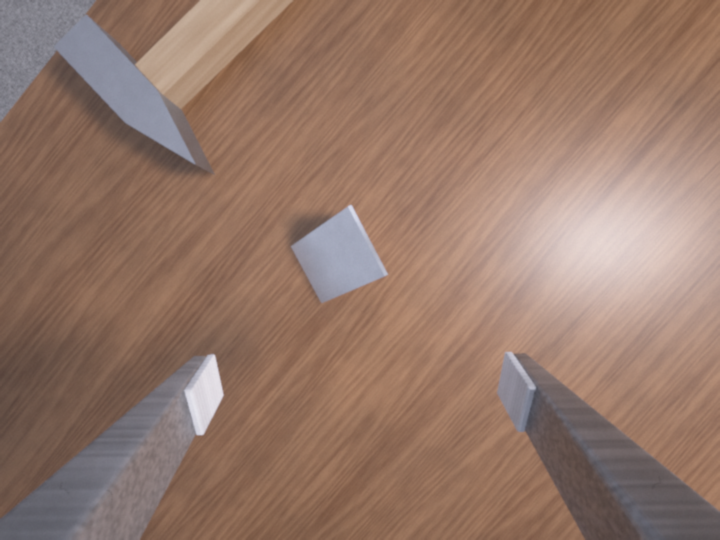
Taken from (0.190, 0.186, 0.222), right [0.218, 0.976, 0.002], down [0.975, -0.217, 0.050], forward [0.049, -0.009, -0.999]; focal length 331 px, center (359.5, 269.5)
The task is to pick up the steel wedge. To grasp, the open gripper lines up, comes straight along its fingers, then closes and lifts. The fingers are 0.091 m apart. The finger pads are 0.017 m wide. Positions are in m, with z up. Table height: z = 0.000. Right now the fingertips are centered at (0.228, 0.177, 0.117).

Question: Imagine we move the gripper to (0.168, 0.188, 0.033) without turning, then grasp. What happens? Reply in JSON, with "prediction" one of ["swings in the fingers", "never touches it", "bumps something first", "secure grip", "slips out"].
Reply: {"prediction": "swings in the fingers"}

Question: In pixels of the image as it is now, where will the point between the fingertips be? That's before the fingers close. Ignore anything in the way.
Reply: (355, 214)

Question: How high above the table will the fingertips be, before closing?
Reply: 0.033 m
